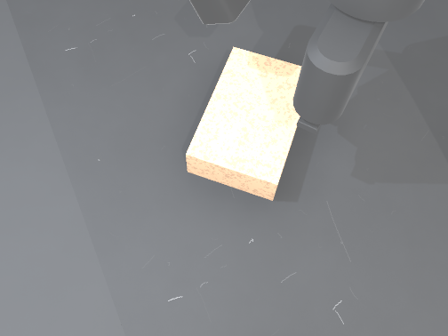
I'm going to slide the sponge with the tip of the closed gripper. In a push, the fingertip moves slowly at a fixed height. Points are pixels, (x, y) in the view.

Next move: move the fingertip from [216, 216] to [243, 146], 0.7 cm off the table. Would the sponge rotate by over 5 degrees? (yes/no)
no

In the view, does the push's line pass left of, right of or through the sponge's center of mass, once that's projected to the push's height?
Through it

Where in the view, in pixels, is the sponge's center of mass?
[252, 120]

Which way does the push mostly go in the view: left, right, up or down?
up
